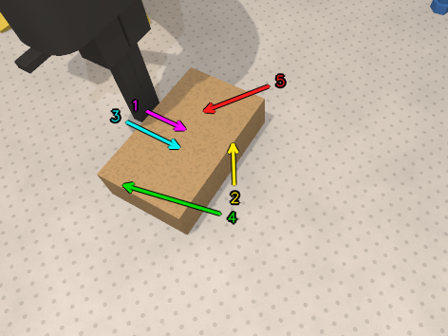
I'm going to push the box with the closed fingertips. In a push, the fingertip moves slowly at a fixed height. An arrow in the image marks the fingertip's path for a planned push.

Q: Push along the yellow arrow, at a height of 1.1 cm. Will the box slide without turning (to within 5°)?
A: No
